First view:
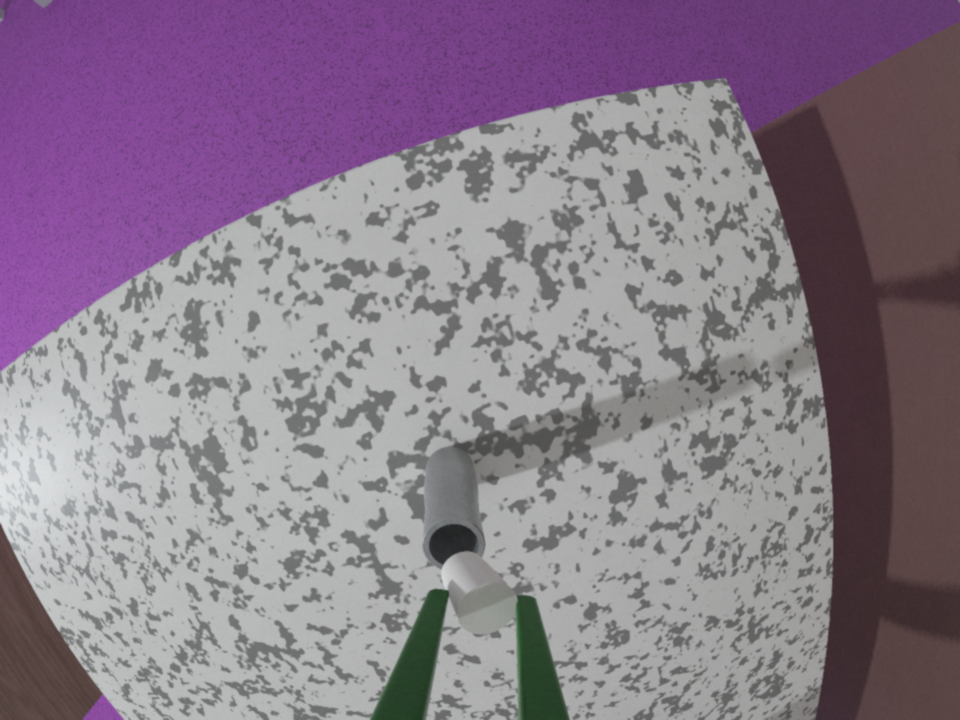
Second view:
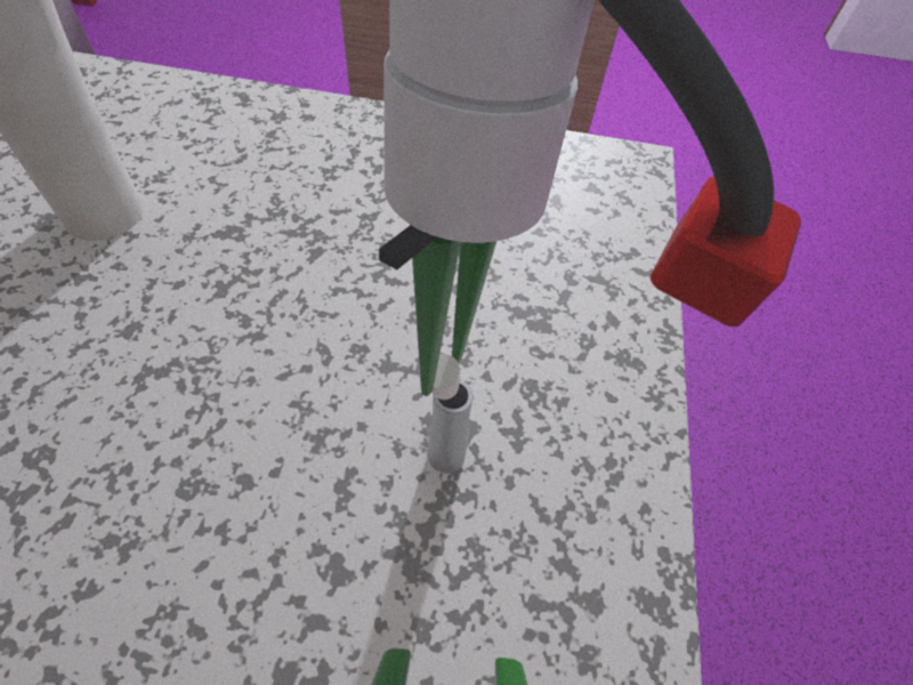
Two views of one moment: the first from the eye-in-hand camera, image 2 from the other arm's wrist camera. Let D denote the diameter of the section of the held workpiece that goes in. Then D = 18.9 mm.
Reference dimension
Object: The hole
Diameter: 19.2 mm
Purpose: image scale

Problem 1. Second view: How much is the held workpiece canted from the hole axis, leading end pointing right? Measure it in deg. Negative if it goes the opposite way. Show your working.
Leading end at (444, 385)
20 mm back along its center line: (442, 375)
If it were straight, that would be at (445, 367)
The difference has a component of 2.4 px left
At about 1.8 px/mm, that's 2.4 / 1.8 = 1.3 mm
Its back end leans asin(1.3 / 20) = 4° that way, so its leading end points right
Answer: 4
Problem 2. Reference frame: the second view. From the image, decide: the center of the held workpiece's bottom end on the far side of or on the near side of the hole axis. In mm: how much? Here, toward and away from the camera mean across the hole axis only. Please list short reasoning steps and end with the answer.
The second view: leading end at (444, 385), hole at (453, 395)
The first view: leading end at (463, 571), hole at (453, 545)
Let g be the gap along the axis, d the offset away from the second view's camera, and s the offset to the right in the second view
s ≈ -5.7 mm
In the second view it looks 5.1 mm out along the axis: 0.49 g + 0.87 d + 0.02 s = 5.1
In the first view it looks 3.1 mm across the axis (right is positive): -0.9 d - 0.43 s = 3.1
Solving: g = 11.9 mm, d = -0.7 mm
Answer: 0.7 mm to the near side
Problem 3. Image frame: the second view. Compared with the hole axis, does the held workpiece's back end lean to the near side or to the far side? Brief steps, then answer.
If it were straight, the held workpiece would be seen about 30° from end-on
It's seen about 17° from end-on
Its back end leans 30 - 17 = 13° to the near side, so its leading end points to the far side
Answer: near side
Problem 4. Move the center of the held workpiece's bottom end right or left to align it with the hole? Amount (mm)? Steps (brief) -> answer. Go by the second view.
Leading end at (444, 385), hole at (453, 395)
Gap along the axis ≈ 11.8 mm
Pushed straight in, it lands at (443, 395)
Its miss has a component of 9.4 px left
Scale that way ≈ 1.65 px/mm
Offset = 9.4 / 1.65 = 5.7 mm
Answer: 5.7 mm right
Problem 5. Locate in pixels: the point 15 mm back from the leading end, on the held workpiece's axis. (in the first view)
(476, 591)
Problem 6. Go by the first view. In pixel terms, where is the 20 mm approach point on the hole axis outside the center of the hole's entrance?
(455, 572)
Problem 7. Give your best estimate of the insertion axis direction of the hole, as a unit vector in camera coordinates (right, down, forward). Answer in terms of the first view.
[-0.08, -0.09, 0.99]
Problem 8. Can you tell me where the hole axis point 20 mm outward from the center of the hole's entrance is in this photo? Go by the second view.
(454, 378)
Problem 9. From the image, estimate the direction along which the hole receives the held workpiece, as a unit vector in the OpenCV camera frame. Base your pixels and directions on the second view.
[-0.05, 0.56, 0.83]
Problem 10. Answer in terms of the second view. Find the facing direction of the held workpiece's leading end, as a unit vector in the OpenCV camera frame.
[0.04, 0.36, 0.93]
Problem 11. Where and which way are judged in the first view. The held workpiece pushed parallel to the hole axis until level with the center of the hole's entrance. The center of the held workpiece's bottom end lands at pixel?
(462, 556)
